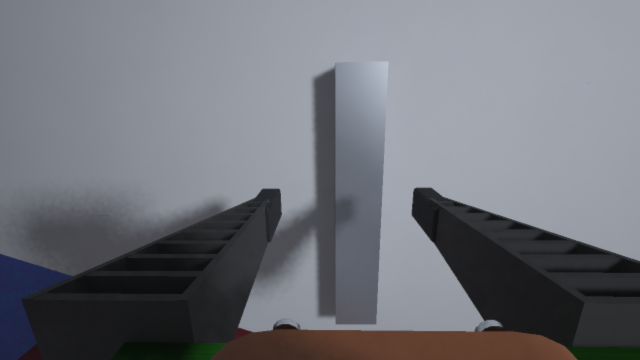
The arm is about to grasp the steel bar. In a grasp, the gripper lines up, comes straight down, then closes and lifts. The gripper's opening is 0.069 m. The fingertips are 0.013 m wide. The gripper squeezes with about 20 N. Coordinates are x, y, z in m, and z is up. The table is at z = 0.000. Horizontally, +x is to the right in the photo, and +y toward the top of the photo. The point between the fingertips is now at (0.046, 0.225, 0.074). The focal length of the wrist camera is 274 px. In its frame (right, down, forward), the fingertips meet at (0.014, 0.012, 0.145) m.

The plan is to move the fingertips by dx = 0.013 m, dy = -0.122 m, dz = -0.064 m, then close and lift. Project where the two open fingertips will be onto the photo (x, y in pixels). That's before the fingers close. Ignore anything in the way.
(313, 308) and (392, 309)

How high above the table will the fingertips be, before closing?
0.010 m

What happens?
It swings in the fingers, since they grip too far from its center of mass.
